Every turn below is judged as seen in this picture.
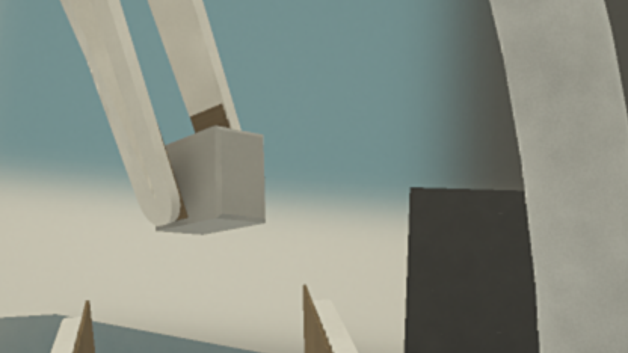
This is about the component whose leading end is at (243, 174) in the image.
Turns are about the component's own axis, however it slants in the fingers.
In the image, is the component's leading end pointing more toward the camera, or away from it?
Toward
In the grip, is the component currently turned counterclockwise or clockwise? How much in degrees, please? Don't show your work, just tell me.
23 degrees clockwise
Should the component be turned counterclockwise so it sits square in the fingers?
Yes
